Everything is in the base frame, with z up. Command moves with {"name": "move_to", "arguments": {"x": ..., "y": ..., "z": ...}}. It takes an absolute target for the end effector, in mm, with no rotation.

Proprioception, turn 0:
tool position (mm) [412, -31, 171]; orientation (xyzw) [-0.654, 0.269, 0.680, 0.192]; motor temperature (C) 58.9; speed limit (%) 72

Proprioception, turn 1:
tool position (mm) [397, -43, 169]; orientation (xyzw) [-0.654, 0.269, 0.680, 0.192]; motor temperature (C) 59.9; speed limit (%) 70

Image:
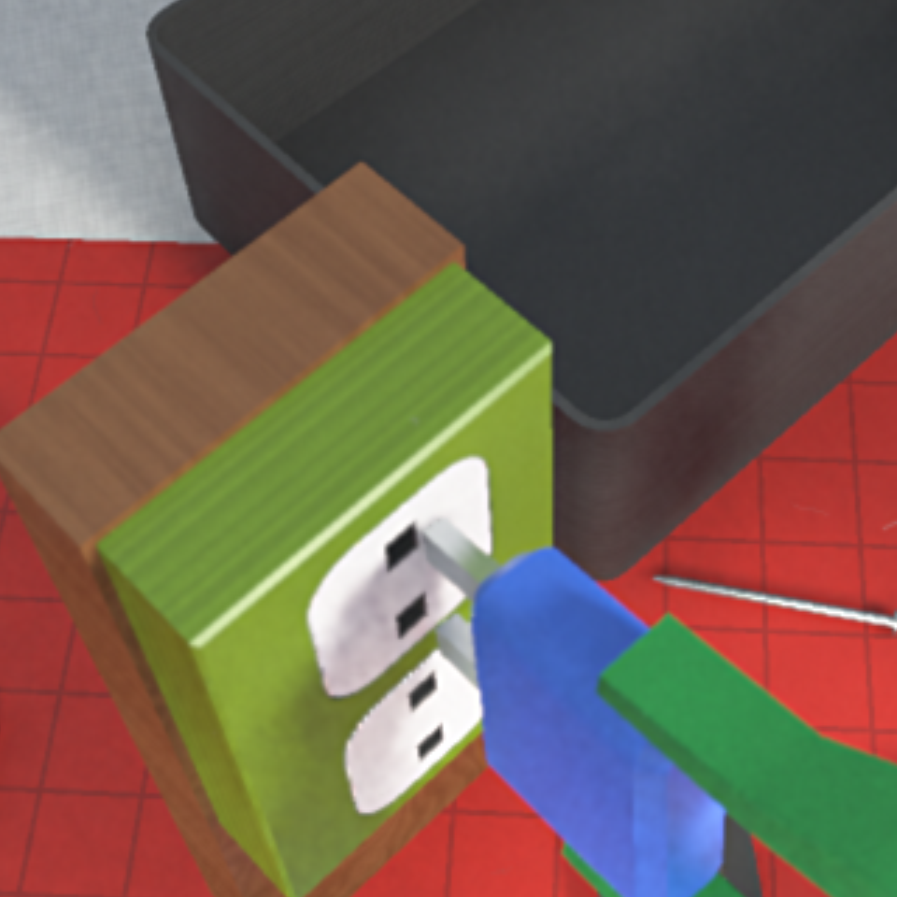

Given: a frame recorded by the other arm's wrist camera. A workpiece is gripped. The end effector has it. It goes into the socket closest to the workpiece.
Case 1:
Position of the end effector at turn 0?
[412, -31, 171]
